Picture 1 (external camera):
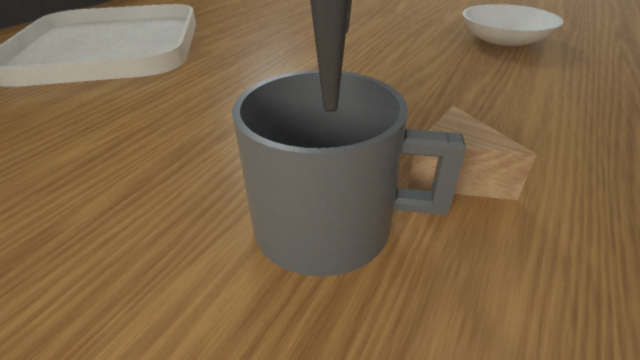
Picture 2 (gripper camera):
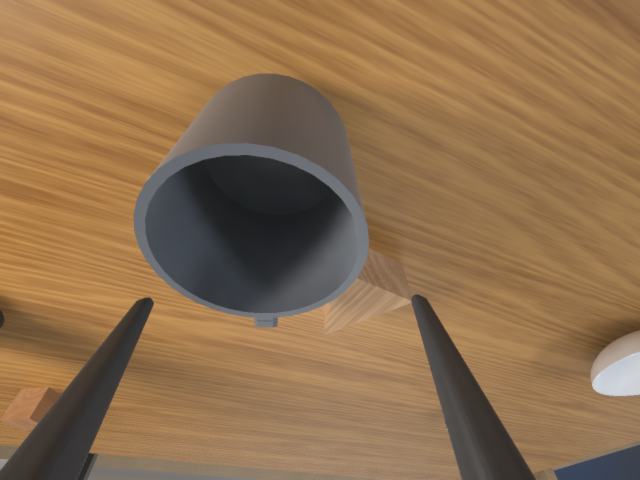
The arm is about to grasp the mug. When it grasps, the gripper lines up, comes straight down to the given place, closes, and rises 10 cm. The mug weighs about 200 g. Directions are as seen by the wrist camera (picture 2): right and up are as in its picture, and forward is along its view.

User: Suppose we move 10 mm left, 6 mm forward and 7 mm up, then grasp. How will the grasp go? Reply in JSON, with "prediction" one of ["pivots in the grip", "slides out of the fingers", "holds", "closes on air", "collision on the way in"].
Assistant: {"prediction": "closes on air"}

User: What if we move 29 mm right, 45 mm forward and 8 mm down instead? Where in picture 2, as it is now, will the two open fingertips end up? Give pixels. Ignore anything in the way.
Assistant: (263, 298) and (444, 296)

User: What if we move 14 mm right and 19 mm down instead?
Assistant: (195, 358) and (453, 354)

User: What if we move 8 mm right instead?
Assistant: (175, 300) and (434, 298)
